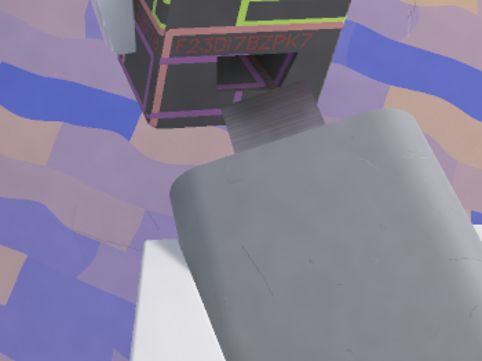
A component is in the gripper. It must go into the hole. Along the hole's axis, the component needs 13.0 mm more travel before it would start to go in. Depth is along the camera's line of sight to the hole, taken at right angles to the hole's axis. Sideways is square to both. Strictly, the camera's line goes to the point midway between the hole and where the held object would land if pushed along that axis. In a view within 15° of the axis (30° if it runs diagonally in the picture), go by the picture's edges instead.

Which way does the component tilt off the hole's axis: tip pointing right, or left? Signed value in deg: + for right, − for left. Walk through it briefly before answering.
Tip at (267, 105)
30 mm back along its center line: (323, 260)
If it were straight, that would be at (357, 237)
The difference has a component of 41.9 px left
At about 7.71 px/mm, that's 41.9 / 7.71 = 5.4 mm
Its back end leans asin(5.4 / 30) = 10° that way, so its tip points right
Final answer: 10

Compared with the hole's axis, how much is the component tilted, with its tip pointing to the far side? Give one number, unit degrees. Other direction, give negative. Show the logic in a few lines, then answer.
If it were straight, the component would be seen about 44° from end-on
It's seen about 48° from end-on
Its back end leans 48 - 44 = 4° to the far side, so its tip points to the near side
Final answer: -4

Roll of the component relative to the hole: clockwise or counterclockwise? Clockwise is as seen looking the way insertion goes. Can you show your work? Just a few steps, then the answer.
Across its tip, its midline runs from (228, 118) to (306, 92)
Matched to the hole, that would run from (228, 104) to (305, 106)
So it's rolled about 29° counterclockwise
Final answer: Counterclockwise

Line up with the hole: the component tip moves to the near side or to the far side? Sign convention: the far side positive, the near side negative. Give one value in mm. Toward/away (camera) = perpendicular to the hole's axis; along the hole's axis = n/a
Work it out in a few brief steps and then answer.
Tip at (267, 105), hole at (253, 73)
Gap along the axis ≈ 13.0 mm
Pushed straight in, it lands at (237, 62)
Its miss has a component of 17.6 px to the near side
Scale that way ≈ 4.26 px/mm
Offset = 17.6 / 4.26 = 4.1 mm
Final answer: 4.1

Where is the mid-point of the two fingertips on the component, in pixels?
(314, 245)

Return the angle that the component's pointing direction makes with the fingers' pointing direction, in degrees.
23°

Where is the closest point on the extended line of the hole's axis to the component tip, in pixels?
(283, 116)
